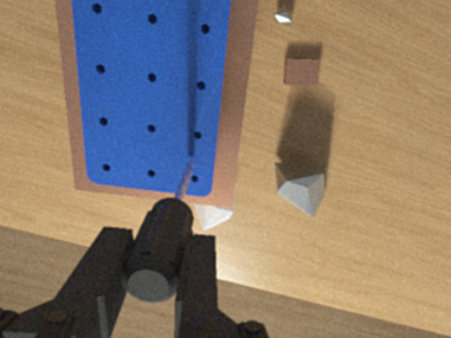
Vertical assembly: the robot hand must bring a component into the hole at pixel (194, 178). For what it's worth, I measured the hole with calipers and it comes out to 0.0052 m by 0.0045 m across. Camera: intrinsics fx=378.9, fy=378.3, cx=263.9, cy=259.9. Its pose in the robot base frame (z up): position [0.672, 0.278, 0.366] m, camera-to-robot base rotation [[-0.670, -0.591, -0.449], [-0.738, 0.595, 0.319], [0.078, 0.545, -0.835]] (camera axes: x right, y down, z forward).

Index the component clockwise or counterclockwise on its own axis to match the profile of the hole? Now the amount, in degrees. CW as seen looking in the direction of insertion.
Hard to tell from this view: somewhere between 11° clockwise and 27° counterclockwise. A closer look or another angle would help.
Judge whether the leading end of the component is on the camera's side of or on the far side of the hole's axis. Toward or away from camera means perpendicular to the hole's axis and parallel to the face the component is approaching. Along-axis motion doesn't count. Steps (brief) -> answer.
Tip at [190, 164], hole at [194, 178]
Gap along the axis ≈ 3.0 mm
Pushed straight in, it lands at [190, 162]
Its miss has a component of 14.7 px towards the camera
Scale that way ≈ 1.5 px/mm
Offset = 14.7 / 1.5 = 9.8 mm
Answer: Camera's side
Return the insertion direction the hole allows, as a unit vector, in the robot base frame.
[0.00, 0.00, -1.00]
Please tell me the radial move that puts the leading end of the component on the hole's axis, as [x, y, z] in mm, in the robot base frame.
[-8.7, 6.3, 0.0]
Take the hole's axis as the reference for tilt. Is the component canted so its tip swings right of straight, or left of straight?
Right
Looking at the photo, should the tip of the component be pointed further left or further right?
It should be pointed further left.
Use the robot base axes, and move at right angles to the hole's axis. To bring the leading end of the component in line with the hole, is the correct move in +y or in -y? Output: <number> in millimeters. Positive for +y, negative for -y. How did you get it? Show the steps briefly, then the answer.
Move right ≈ 4.4 mm, along [-0.87, -0.50, 0.00]
Move away from the camera ≈ 9.8 mm, along [-0.50, 0.87, 0.00]
y: 4.4 × -0.5 + 9.8 × 0.87 = 6.3 mm
Answer: 6.3
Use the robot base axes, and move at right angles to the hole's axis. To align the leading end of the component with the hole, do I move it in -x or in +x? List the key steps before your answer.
Move right ≈ 4.4 mm, along [-0.87, -0.50, 0.00]
Move away from the camera ≈ 9.8 mm, along [-0.50, 0.87, 0.00]
x: 4.4 × -0.87 + 9.8 × -0.5 = -8.7 mm
Answer: -x
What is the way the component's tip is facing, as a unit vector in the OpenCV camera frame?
[-0.05, -0.55, 0.84]
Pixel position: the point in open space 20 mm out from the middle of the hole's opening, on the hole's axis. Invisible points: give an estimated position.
[192, 190]
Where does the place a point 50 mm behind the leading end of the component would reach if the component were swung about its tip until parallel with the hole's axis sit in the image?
[182, 196]
